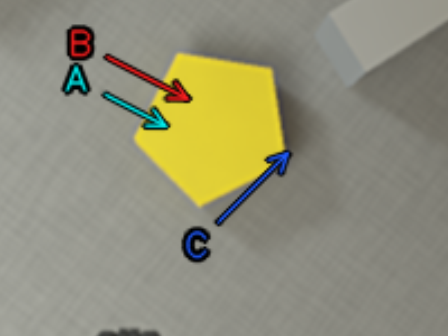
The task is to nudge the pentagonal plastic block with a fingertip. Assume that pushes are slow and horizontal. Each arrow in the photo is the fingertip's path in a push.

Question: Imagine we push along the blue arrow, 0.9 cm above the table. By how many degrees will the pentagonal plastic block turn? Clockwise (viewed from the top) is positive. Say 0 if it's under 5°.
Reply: -14
